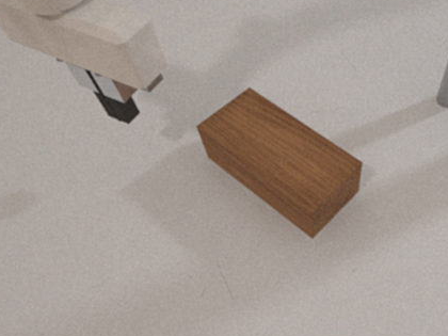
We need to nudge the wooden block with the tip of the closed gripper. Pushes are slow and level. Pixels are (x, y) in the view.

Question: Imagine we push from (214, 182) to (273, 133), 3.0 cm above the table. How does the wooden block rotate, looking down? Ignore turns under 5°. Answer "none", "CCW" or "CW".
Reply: CW
